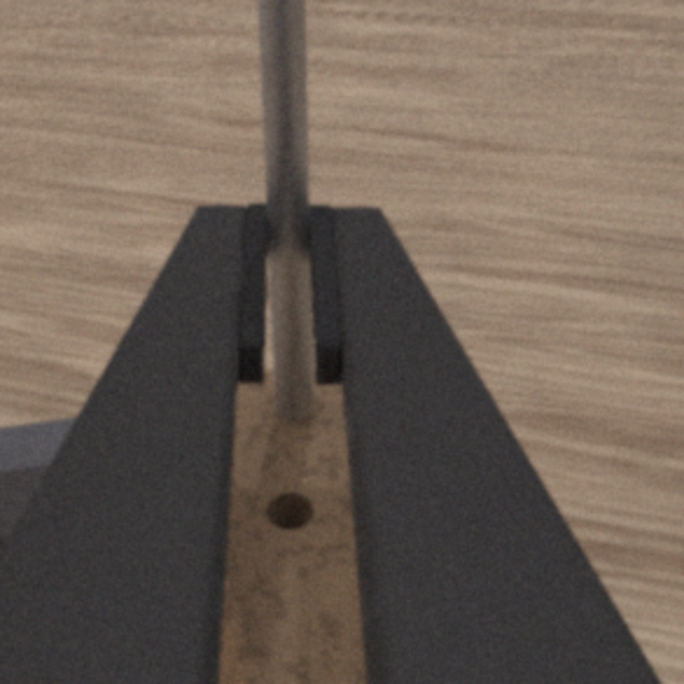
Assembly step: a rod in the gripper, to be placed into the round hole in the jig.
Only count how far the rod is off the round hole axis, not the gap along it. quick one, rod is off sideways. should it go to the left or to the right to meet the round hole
to the left

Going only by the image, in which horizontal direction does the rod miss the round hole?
Rightward

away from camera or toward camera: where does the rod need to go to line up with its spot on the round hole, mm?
toward camera, 14.9 mm

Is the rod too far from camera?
Yes

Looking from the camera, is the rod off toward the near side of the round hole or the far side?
Far side
